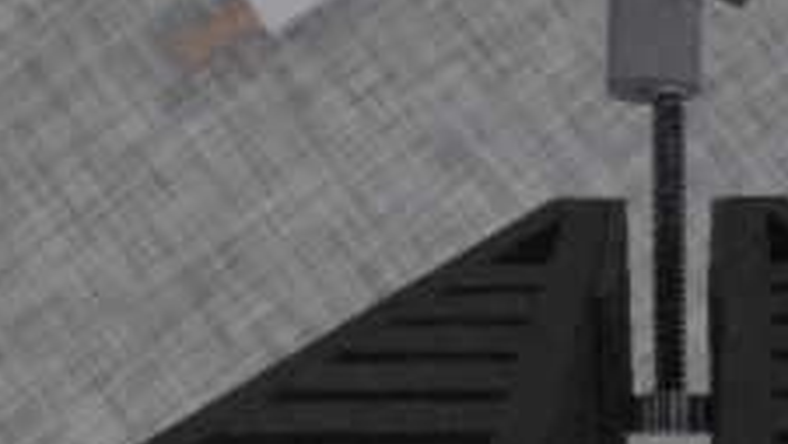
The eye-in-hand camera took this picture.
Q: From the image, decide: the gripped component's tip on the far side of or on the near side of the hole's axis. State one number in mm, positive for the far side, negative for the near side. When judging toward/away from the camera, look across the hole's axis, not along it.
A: -7
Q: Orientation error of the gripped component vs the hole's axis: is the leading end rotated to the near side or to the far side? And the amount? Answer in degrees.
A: 0.8 degrees to the near side
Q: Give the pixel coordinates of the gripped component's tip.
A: [668, 91]
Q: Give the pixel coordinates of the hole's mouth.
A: [652, 94]
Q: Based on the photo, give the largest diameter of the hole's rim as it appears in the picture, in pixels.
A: 37
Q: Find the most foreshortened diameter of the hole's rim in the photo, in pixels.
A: 9
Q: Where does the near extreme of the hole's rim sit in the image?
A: [652, 89]
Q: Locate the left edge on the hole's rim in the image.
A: [634, 94]
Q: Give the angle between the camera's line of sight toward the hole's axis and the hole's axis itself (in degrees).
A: 75.5
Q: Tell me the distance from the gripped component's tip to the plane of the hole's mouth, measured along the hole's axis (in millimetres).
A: 1
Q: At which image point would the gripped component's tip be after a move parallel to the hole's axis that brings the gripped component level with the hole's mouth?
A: [669, 74]
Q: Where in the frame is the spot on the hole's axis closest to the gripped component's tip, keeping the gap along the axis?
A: [652, 110]
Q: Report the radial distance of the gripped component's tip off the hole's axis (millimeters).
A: 7
